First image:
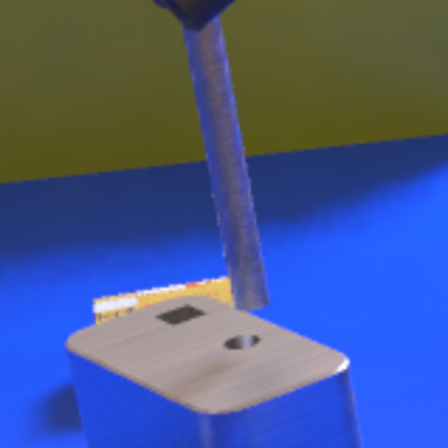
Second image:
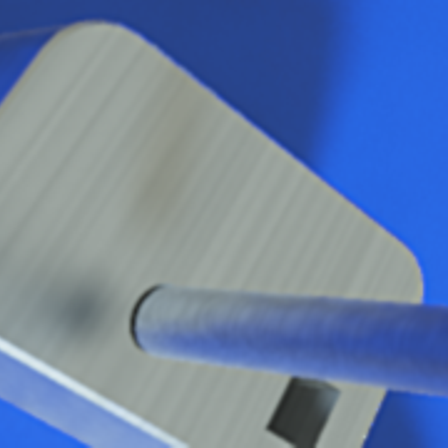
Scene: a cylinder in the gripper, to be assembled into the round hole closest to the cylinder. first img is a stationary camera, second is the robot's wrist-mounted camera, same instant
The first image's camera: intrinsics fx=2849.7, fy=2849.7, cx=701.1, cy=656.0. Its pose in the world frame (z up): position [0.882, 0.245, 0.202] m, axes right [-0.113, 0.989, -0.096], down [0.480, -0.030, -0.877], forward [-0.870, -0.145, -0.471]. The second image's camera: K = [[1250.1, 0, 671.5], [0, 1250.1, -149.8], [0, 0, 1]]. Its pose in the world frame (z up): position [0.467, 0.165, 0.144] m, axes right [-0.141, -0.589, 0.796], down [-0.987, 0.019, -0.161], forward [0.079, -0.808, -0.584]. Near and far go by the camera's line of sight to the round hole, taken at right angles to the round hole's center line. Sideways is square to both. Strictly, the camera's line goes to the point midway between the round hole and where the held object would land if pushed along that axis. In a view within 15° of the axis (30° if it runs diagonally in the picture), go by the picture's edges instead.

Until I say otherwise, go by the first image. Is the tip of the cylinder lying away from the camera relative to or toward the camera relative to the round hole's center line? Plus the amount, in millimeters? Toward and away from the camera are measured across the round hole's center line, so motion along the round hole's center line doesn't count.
Toward, 2.3 mm

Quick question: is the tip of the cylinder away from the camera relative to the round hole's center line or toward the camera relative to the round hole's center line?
Toward

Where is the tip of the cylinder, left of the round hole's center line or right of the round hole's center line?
Right

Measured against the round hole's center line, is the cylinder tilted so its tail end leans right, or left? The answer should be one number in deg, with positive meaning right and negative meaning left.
0

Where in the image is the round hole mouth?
(241, 342)

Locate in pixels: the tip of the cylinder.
(252, 304)

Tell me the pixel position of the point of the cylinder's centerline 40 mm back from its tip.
(210, 75)

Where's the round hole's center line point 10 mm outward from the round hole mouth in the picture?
(231, 287)

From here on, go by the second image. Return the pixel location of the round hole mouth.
(160, 318)

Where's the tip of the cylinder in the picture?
(167, 321)

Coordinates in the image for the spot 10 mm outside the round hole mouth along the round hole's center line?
(220, 324)

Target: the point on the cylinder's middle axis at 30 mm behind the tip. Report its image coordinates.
(384, 343)

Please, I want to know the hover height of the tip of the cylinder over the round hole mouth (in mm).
7.3 mm

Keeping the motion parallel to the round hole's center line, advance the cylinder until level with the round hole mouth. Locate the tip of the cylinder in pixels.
(124, 316)

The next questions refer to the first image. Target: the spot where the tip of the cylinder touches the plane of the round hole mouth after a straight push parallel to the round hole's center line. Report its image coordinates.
(259, 344)

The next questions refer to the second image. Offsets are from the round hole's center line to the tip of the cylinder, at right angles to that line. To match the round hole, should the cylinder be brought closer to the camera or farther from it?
Farther
